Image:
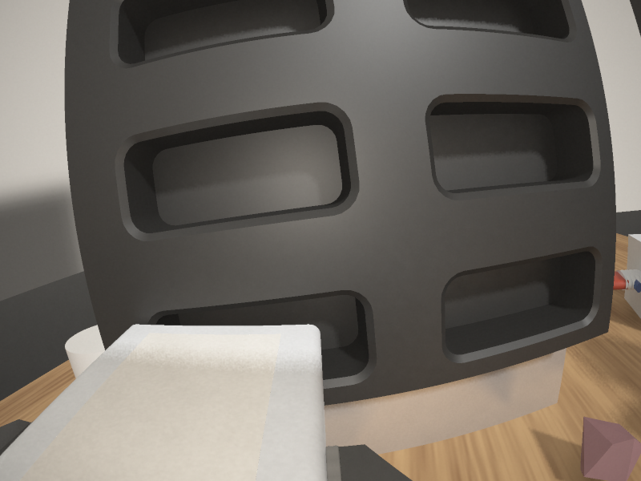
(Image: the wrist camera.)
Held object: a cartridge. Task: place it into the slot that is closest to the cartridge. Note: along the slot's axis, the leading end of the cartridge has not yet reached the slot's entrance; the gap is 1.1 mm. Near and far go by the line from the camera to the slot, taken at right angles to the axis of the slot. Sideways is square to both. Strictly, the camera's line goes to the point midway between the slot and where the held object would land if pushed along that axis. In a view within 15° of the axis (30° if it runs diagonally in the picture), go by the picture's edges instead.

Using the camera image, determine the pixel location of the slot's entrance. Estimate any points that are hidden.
[258, 351]
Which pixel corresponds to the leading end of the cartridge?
[222, 356]
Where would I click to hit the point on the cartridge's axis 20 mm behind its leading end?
[199, 407]
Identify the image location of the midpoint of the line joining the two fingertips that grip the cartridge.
[172, 478]
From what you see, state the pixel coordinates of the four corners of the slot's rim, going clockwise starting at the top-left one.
[148, 318], [364, 293], [371, 376], [170, 394]
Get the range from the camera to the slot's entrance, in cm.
8.5 cm
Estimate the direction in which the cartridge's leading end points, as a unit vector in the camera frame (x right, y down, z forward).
[-0.02, -0.19, 0.98]
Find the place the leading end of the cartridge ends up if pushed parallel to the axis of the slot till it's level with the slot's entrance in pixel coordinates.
[223, 354]
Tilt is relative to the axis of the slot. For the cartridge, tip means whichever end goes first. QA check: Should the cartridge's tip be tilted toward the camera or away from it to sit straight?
The tip should be tilted 3° away from the camera.
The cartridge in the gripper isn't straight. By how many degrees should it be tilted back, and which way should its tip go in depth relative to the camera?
3°, tip away from the camera
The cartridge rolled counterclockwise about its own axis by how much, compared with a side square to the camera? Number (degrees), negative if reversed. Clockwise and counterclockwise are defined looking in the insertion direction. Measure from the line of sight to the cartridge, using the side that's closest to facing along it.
+29
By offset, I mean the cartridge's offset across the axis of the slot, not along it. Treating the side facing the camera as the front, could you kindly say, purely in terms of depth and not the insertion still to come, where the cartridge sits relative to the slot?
Behind it
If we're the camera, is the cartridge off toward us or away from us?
away from us
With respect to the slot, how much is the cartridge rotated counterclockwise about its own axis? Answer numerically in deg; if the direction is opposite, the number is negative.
-5
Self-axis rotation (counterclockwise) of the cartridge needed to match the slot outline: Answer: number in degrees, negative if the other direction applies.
+5
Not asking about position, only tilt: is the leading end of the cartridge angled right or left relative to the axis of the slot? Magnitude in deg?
0°
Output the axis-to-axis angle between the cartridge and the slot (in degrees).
3
